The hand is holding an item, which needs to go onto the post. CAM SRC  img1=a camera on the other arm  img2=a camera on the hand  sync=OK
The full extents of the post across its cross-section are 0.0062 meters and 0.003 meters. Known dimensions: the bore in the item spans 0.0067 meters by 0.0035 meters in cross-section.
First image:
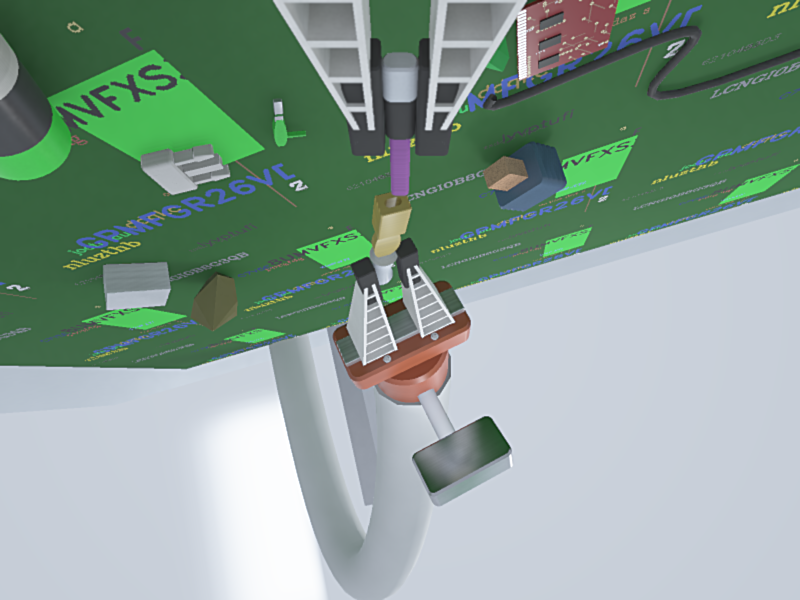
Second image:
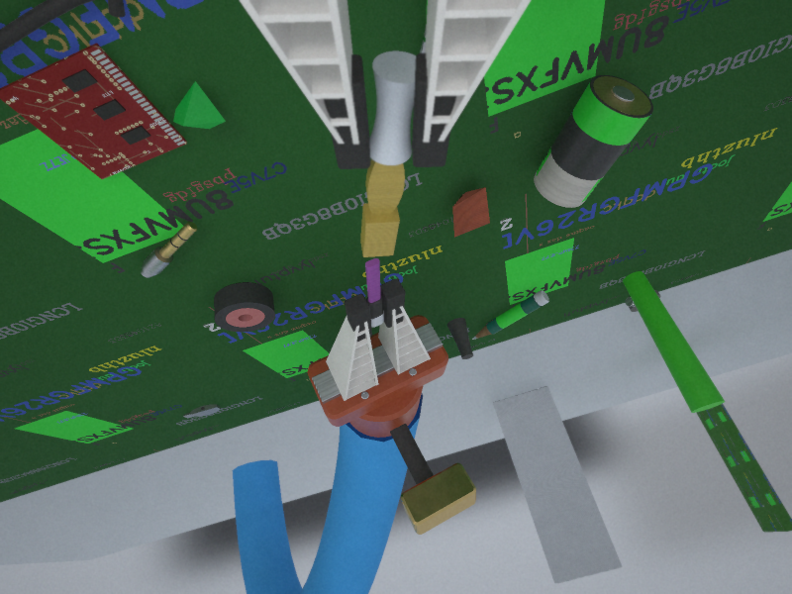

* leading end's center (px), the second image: (376, 247)
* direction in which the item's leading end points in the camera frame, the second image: [-0.11, 0.49, 0.87]
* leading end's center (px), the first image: (393, 202)
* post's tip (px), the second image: (372, 262)

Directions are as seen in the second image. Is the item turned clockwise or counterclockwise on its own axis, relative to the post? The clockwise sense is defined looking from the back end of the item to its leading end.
clockwise

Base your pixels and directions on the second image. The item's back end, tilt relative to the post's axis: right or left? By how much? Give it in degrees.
5.5° right

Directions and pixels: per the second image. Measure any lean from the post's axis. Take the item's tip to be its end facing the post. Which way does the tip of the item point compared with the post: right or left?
Left
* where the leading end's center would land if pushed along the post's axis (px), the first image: (392, 190)

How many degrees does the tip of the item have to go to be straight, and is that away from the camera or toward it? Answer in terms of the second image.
2.3°, away from the camera
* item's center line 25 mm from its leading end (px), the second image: (382, 206)
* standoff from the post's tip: 9 mm
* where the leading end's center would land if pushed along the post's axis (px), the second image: (377, 259)

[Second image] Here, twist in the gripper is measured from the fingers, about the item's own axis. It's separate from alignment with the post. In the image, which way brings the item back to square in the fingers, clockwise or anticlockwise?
clockwise

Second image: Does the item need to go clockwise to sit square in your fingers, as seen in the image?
Yes
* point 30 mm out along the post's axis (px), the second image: (370, 219)
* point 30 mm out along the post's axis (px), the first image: (399, 228)

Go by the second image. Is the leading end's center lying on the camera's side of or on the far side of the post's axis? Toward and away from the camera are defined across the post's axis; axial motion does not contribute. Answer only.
far side

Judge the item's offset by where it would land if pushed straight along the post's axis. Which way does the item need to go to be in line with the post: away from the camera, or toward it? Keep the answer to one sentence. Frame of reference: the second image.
It needs to go toward the camera.
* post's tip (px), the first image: (399, 191)

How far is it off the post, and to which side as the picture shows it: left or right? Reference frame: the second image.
2 mm to the right

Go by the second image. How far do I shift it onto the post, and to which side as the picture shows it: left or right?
2 mm to the left
